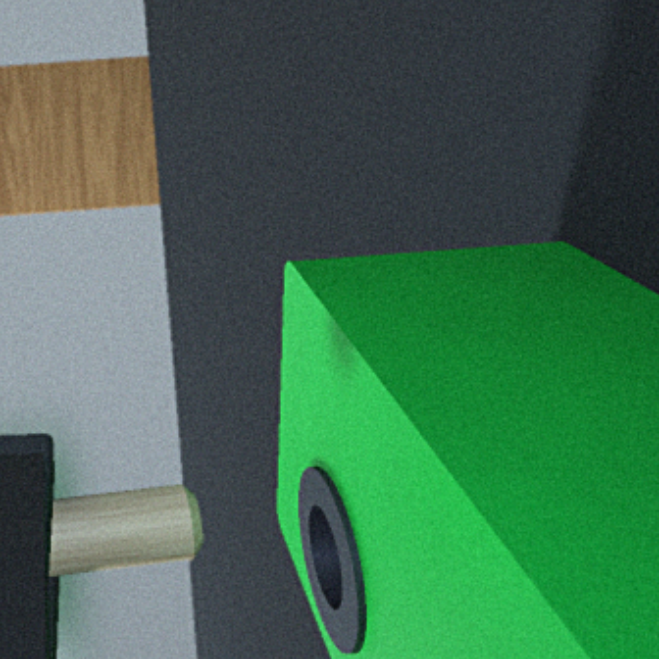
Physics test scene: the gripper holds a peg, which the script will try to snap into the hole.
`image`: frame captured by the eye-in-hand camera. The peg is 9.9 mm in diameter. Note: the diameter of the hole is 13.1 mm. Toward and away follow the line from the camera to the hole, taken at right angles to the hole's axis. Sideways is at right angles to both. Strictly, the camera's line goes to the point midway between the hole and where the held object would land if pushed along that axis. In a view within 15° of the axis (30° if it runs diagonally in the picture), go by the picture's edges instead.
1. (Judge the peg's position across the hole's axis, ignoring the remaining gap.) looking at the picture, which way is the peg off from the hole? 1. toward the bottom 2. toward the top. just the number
2
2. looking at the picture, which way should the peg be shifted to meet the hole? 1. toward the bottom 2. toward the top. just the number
1
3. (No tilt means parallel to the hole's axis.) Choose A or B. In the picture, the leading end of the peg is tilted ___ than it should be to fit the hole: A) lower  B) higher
B
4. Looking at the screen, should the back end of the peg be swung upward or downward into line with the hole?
upward
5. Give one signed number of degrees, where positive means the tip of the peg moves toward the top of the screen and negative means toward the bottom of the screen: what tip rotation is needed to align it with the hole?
-2
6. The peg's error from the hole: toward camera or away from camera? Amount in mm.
Away from camera, 2 mm.
